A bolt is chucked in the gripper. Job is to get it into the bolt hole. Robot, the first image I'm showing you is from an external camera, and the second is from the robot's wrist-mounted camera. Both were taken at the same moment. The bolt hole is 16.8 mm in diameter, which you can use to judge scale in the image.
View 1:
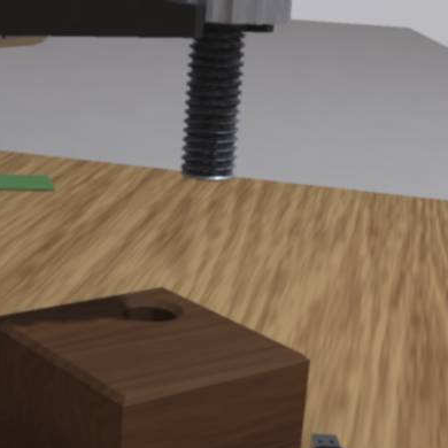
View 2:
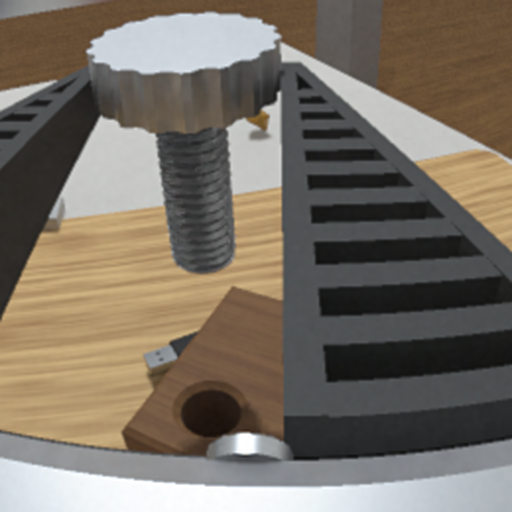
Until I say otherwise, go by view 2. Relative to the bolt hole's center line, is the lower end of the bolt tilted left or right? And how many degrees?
1 degree right

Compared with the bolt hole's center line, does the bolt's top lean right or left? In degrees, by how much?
1 degree left

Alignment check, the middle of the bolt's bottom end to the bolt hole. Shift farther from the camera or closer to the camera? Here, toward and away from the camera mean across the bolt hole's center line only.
closer

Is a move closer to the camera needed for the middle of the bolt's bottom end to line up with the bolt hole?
yes
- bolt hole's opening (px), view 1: (149, 309)
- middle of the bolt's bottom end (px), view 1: (207, 176)
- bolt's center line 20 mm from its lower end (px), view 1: (212, 104)
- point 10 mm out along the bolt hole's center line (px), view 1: (151, 277)
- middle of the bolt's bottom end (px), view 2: (204, 254)
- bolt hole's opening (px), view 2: (210, 409)
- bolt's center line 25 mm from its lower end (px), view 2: (195, 168)
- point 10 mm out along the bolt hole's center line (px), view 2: (207, 388)
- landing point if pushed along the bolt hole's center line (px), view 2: (214, 365)
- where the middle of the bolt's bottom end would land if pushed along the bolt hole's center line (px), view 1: (196, 321)

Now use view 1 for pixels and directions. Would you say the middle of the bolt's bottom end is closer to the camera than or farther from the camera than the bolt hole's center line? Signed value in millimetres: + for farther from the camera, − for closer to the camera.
-8

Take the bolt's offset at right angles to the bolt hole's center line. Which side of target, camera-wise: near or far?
Near.
